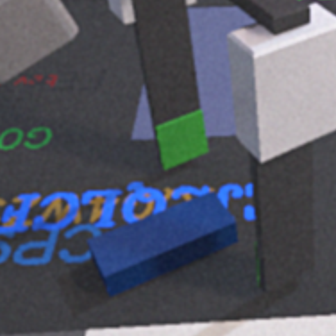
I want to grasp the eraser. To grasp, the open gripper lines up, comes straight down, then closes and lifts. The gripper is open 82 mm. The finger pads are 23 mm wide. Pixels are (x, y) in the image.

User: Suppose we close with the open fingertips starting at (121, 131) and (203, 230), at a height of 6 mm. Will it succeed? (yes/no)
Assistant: no
